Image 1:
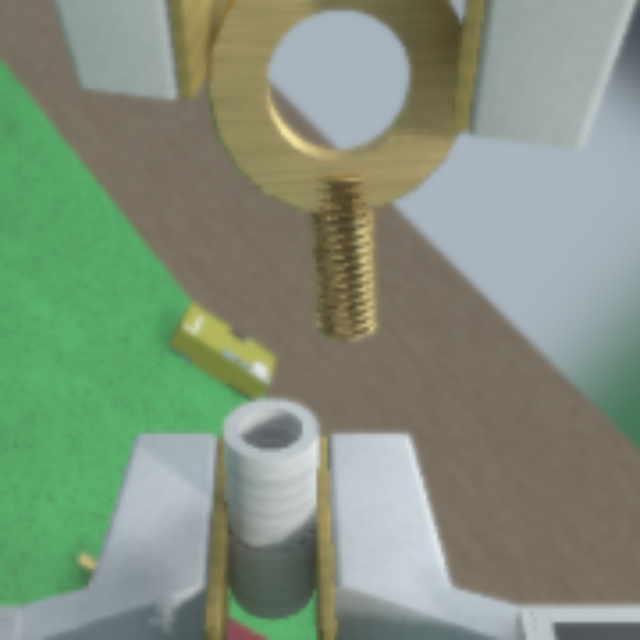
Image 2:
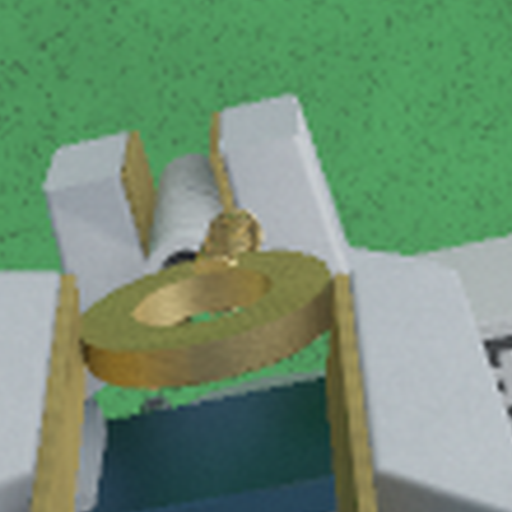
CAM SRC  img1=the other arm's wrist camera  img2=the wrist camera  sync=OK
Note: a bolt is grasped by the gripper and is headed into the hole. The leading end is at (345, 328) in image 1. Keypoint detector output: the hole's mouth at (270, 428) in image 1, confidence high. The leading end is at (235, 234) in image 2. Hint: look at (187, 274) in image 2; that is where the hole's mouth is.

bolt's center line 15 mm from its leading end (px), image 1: (341, 180)
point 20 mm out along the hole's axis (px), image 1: (268, 251)
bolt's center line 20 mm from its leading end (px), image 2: (212, 300)
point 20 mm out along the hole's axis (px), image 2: (179, 370)
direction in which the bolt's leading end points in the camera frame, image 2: [0.14, -0.31, 0.94]
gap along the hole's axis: 7.0 mm
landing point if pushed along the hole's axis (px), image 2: (236, 205)
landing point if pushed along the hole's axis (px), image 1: (343, 384)
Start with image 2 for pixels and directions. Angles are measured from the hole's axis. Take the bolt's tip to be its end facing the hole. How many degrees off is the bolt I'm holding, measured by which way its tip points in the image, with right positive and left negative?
6°
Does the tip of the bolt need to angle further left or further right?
Further left
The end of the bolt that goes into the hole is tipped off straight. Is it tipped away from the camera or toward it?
away
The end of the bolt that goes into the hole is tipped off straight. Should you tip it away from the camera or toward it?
toward
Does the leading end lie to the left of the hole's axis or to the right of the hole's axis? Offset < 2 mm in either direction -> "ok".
right
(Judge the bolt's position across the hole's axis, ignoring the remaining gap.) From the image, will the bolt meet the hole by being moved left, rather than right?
Yes
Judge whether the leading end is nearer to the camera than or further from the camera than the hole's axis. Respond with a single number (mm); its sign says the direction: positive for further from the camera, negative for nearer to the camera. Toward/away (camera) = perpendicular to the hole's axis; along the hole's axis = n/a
-9.0
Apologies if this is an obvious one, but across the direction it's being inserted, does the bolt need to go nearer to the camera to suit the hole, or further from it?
further
